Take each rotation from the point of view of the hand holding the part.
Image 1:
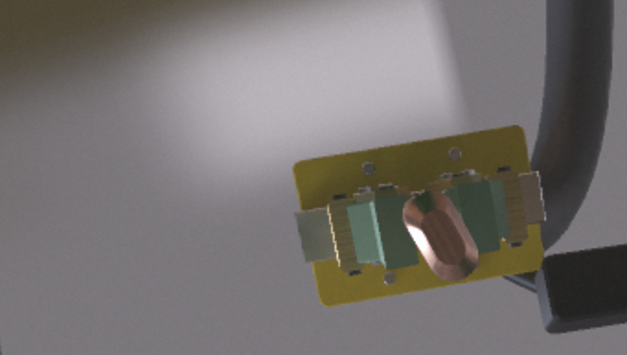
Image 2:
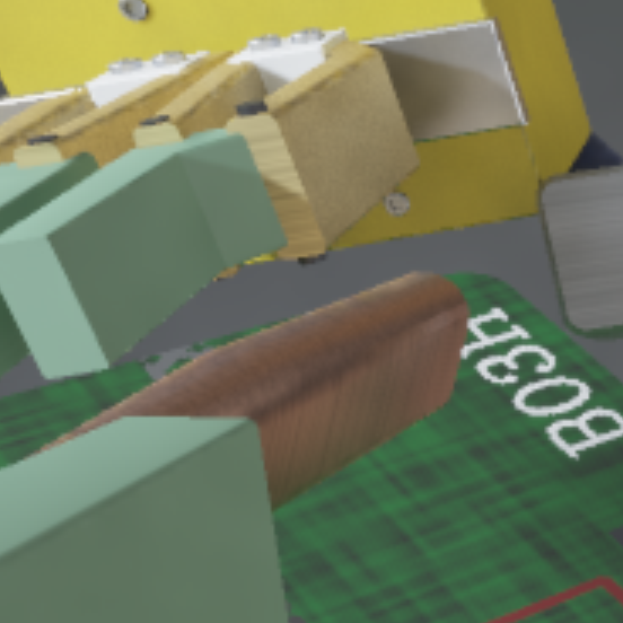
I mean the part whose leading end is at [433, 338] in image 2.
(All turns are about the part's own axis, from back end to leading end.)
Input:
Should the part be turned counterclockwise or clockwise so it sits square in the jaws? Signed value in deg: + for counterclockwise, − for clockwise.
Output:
19
